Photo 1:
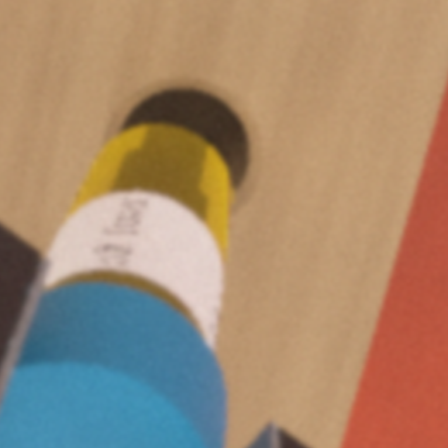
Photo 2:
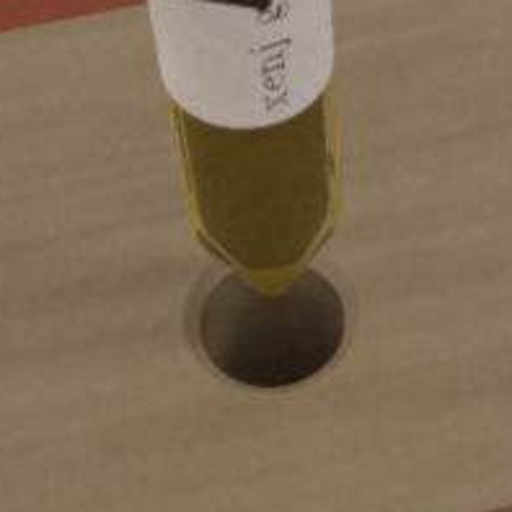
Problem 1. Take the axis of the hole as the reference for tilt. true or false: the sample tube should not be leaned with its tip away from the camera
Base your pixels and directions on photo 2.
false

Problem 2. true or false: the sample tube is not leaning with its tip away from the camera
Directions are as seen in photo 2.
true

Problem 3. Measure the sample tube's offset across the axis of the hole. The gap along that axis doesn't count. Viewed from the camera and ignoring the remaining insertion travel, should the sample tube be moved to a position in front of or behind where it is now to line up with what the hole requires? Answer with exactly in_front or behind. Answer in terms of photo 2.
in_front

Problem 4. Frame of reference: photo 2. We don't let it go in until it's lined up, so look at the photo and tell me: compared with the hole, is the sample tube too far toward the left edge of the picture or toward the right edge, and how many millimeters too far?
Toward the right edge, 0.9 mm

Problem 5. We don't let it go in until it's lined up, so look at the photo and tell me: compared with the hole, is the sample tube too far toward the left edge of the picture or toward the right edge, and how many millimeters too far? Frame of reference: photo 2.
Toward the right edge, 0.9 mm
